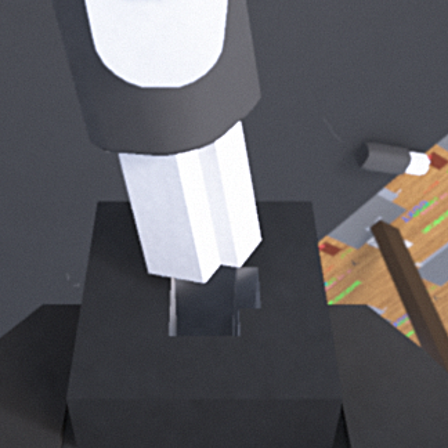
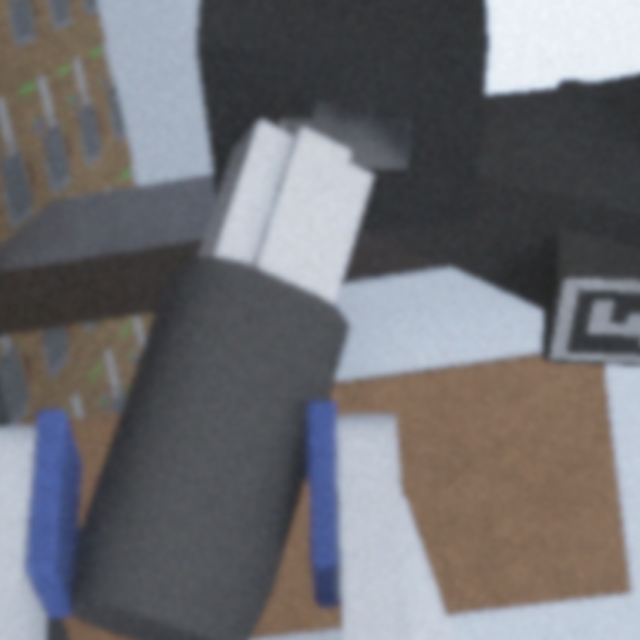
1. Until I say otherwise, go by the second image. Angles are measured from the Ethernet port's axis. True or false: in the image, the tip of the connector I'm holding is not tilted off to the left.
True
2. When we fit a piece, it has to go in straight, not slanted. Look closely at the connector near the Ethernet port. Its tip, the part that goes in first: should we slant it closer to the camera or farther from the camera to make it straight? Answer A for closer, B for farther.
B
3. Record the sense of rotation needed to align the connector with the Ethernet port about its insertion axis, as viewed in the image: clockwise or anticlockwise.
anticlockwise
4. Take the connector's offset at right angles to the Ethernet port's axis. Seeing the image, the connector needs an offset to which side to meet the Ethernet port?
The right
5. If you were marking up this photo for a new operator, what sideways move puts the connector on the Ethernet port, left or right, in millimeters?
Right, 3.8 mm
